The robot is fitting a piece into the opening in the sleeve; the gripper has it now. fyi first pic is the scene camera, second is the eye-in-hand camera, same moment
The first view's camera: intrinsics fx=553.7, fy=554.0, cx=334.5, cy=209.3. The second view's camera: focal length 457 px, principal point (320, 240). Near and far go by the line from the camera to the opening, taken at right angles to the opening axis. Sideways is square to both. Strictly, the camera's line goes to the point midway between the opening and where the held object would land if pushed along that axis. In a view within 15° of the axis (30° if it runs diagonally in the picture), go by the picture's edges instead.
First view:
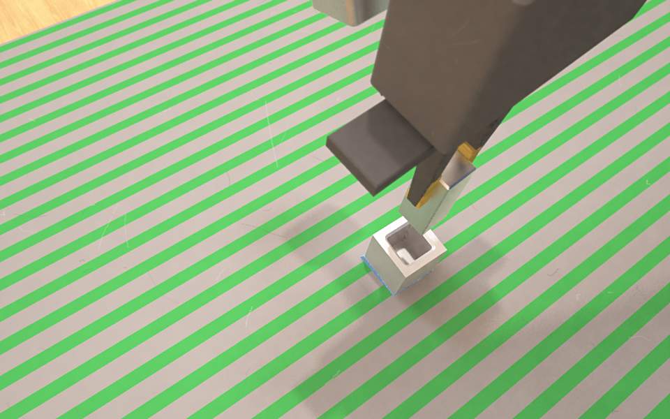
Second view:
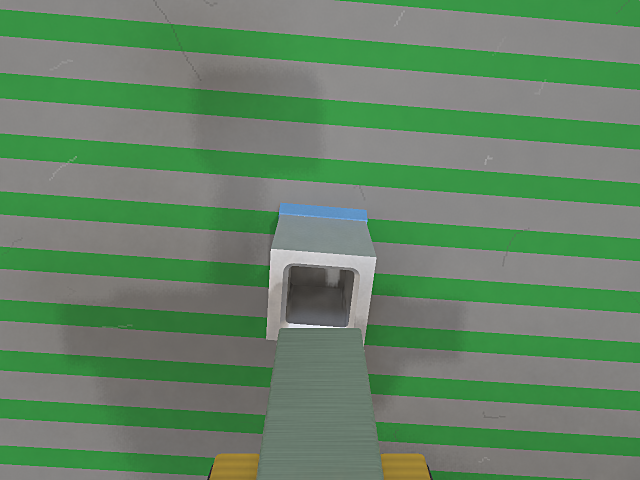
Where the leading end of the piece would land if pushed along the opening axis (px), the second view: (319, 293)

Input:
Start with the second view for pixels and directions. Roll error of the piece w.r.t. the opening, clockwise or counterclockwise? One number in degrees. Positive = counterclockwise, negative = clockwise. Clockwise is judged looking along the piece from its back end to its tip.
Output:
5.0
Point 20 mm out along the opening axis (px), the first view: (418, 227)
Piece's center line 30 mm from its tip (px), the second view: (319, 470)
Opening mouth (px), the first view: (410, 242)

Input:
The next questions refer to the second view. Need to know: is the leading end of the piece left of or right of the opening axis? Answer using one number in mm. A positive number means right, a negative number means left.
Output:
0.2
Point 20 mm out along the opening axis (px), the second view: (319, 338)

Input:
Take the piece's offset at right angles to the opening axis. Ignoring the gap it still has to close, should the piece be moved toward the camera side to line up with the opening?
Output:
No

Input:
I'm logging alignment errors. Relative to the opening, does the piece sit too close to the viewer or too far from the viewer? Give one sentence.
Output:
It sits too close to the viewer.
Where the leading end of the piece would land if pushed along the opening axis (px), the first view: (407, 239)
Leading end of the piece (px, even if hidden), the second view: (319, 360)
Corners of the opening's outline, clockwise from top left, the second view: (288, 267), (355, 272), (348, 330), (284, 325)
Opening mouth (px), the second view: (319, 299)
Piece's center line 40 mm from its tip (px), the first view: (443, 174)
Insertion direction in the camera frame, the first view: [-0.10, 0.45, 0.89]
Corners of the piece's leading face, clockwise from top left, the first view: (399, 211), (421, 194), (443, 216), (421, 234)
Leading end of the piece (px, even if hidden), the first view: (421, 214)
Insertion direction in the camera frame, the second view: [0.00, -0.36, 0.93]
